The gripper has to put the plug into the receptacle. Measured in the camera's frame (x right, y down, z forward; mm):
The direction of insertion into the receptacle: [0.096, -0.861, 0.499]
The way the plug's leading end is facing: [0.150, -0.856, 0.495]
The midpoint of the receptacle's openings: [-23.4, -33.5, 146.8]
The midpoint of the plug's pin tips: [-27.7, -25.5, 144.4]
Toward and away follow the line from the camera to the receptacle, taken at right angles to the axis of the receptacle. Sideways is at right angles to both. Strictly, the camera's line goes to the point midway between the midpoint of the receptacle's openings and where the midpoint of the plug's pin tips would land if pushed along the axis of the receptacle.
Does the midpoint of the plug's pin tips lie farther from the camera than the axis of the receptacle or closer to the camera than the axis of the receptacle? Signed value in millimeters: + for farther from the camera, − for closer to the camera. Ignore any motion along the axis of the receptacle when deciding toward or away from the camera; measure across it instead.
3

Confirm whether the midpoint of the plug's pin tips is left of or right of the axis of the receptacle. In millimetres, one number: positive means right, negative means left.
-3

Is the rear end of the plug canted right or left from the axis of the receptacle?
left
